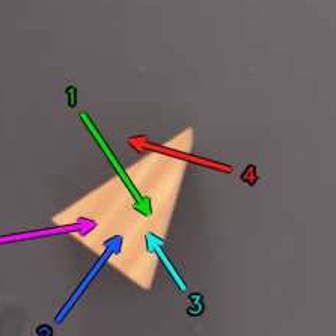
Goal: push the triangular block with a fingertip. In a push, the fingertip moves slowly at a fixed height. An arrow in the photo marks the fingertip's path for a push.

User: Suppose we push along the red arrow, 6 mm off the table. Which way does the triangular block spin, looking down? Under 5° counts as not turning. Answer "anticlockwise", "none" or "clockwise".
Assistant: anticlockwise
